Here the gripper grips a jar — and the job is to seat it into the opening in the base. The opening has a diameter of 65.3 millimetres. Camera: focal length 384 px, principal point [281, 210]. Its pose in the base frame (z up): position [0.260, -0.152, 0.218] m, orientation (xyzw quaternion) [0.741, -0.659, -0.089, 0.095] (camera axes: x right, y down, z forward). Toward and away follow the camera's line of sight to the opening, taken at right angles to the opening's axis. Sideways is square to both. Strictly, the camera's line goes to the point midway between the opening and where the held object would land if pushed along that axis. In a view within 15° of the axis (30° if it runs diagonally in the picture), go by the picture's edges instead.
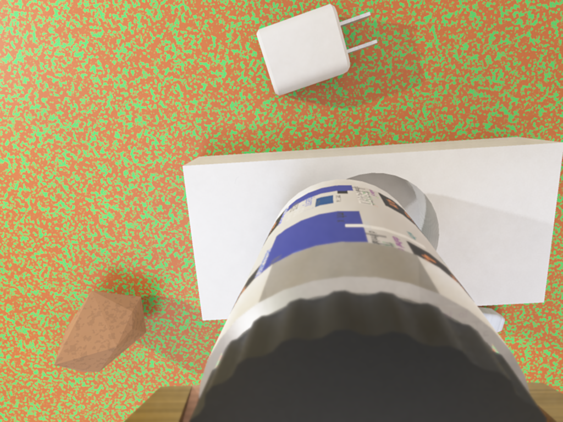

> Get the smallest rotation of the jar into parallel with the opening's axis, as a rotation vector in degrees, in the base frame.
[7, 1, 0]

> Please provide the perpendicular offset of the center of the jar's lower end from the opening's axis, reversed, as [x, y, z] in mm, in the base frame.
[0.1, -17.8, 0.0]

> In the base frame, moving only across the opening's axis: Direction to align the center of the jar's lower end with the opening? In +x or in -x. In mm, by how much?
0.1 mm +x

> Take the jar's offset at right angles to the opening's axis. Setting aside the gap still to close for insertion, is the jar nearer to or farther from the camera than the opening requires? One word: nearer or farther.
nearer

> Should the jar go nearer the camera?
No

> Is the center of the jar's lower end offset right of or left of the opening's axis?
Left

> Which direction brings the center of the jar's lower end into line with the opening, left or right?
Right

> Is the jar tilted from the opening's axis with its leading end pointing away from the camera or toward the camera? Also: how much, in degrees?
3 degrees away

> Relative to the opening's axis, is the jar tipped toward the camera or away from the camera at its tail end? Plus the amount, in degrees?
3 degrees toward

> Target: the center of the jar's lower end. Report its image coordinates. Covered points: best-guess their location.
[341, 249]

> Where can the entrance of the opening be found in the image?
[371, 239]

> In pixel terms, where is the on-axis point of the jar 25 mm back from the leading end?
[343, 273]

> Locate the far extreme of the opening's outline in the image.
[399, 292]

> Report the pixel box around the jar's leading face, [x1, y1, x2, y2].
[274, 183, 411, 310]

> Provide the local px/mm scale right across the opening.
2.1

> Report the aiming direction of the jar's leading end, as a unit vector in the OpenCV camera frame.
[0.12, -0.25, 0.96]

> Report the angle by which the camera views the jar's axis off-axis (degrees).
20

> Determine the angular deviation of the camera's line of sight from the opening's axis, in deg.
23

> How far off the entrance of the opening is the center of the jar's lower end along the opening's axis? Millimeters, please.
19.8 mm

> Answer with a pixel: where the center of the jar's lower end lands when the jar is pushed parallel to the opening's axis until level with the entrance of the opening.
[335, 235]

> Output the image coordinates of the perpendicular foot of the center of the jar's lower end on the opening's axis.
[381, 253]
